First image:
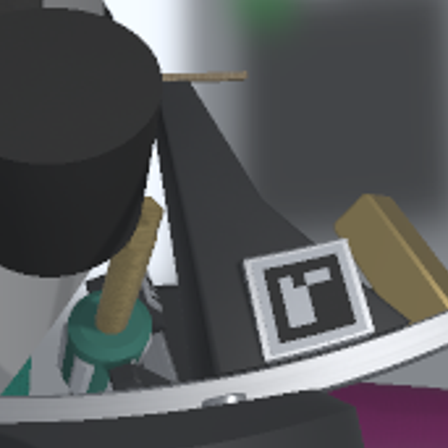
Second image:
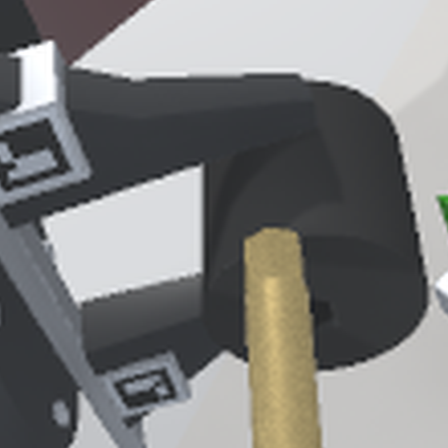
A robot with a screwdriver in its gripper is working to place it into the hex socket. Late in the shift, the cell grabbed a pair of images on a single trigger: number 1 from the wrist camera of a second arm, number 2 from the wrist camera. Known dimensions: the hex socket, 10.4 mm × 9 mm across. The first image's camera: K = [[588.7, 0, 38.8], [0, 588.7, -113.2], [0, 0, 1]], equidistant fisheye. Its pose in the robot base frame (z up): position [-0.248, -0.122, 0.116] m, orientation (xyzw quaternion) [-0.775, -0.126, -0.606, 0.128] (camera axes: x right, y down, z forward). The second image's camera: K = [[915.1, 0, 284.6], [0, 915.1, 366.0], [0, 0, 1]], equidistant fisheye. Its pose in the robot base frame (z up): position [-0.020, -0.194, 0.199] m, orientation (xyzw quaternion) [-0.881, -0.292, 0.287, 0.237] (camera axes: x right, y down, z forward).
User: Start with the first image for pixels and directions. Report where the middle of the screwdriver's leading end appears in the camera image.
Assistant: (143, 210)

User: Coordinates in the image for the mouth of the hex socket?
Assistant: (41, 207)

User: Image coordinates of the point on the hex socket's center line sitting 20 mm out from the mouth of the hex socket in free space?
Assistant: (42, 251)

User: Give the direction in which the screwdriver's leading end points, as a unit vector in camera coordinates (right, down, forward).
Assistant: [0.02, -0.91, -0.42]

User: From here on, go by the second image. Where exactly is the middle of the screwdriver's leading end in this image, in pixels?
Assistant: (273, 243)

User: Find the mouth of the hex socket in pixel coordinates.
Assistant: (306, 318)

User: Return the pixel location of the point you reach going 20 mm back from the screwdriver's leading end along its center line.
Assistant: (280, 353)

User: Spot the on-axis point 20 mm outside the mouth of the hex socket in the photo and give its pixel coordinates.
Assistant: (314, 418)

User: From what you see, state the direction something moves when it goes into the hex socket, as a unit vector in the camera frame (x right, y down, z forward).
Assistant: [-0.06, -0.84, 0.54]

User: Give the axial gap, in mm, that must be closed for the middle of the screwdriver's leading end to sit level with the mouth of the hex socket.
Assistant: 0.3 mm

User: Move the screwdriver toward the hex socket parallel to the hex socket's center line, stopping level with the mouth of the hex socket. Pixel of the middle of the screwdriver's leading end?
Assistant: (273, 241)

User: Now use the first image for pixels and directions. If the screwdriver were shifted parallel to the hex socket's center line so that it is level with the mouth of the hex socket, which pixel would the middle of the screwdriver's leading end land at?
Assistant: (143, 209)

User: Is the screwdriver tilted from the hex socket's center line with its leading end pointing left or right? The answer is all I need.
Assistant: Right

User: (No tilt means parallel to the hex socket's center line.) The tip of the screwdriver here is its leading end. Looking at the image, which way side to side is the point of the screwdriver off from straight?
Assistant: Right
